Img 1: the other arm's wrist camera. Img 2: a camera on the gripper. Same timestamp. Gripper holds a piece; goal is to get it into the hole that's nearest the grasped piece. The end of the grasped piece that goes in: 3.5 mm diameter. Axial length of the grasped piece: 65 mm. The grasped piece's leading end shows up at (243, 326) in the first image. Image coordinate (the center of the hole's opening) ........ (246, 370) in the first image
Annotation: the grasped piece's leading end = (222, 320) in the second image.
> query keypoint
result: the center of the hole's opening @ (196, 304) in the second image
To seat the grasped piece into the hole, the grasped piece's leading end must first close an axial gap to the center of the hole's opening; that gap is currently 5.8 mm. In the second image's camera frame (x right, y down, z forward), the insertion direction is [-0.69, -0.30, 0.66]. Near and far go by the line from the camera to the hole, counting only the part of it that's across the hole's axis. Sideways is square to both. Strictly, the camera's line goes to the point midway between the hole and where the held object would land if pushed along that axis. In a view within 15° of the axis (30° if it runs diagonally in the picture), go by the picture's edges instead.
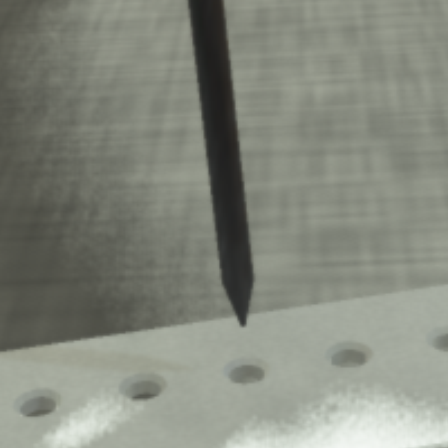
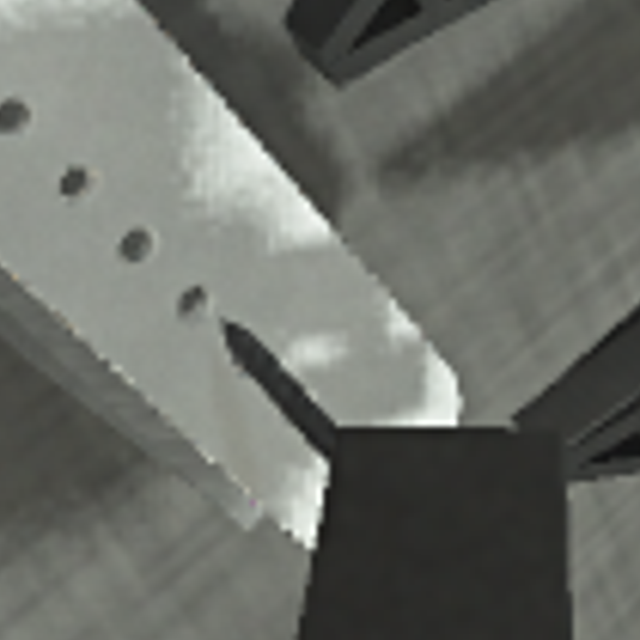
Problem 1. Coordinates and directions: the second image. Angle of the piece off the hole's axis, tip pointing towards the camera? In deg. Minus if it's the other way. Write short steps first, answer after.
Tip at (222, 320)
20 mm back along its center line: (299, 407)
If it were straight, that would be at (319, 384)
The difference has a component of 2.1 px towards the camera
At about 6.78 px/mm, that's 2.1 / 6.78 = 0.3 mm
Its tail end leans asin(0.3 / 20) = 1° that way, so its tip points away from the camera
Final answer: -1
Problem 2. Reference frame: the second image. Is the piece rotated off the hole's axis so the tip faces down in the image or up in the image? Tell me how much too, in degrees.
9° up
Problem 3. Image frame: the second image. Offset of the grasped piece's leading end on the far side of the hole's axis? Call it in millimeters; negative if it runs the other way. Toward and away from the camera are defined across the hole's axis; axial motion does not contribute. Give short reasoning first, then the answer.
The second image: tip at (222, 320), hole at (196, 304)
The first image: tip at (243, 326), hole at (246, 370)
Let g be the gap along the axis, d the offset away from the second image's camera, and s the offset downward in the second image
s ≈ -0.1 mm
In the second image it looks 3.6 mm out along the axis: 0.62 g + 0.79 d = 3.6
In the first image it looks 4.7 mm out along the axis: 0.83 g - 0.17 d + 0.53 s = 4.7
Solving: g = 5.7 mm, d = 0.1 mm
Final answer: 0.1
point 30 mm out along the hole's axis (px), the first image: (227, 114)
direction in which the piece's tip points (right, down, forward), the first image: [0.12, 0.91, 0.40]
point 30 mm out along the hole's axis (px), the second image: (340, 399)
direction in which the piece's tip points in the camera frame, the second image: [-0.58, -0.43, 0.69]
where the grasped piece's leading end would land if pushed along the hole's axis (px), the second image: (196, 304)
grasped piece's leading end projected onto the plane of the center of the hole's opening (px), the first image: (246, 370)
